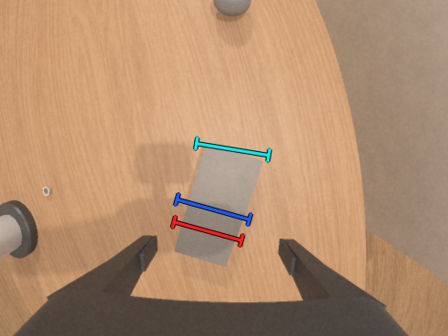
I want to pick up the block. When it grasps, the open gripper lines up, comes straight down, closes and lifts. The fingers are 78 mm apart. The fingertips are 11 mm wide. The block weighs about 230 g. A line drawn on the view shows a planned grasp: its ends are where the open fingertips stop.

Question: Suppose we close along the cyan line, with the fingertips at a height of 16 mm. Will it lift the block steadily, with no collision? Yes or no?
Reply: No
